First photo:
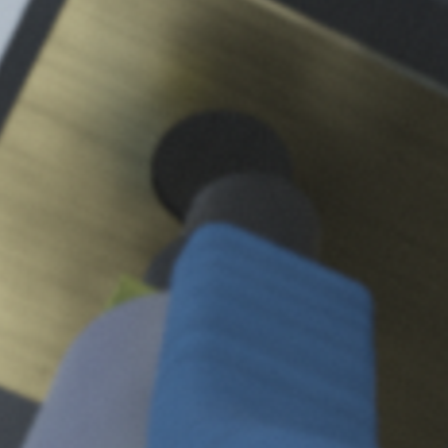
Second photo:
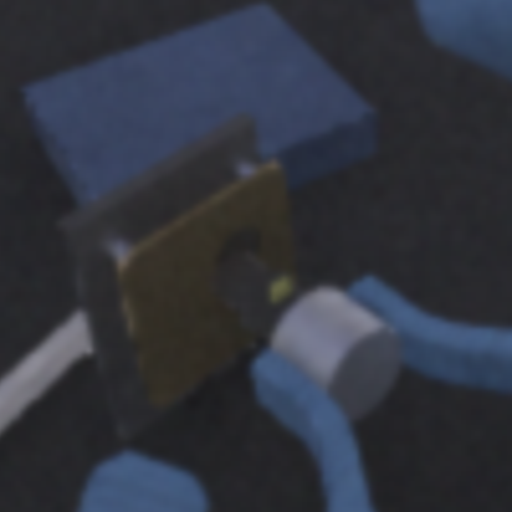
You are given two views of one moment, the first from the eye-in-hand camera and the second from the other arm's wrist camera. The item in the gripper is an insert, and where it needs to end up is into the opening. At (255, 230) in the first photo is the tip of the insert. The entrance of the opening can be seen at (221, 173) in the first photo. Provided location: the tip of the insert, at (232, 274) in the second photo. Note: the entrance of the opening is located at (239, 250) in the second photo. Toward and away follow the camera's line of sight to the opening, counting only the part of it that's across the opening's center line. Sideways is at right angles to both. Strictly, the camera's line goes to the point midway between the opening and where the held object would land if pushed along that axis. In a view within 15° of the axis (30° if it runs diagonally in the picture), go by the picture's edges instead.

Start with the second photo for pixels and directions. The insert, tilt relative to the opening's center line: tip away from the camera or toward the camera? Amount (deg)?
away, 5.2°
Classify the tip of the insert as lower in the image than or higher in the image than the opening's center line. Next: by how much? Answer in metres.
lower, 0.005 m
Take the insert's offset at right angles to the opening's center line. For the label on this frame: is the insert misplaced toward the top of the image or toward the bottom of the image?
Bottom
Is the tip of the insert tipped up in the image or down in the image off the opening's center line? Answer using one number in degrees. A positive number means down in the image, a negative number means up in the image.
1.4
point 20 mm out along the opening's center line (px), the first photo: (204, 296)
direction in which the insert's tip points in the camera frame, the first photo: [0.09, -0.44, 0.89]
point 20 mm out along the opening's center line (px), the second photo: (294, 294)
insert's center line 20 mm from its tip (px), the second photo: (284, 314)
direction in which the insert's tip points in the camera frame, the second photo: [-0.70, -0.33, 0.64]
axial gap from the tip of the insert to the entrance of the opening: 0.001 m
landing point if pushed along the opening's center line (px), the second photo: (230, 273)
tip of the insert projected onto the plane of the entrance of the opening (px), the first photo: (255, 226)
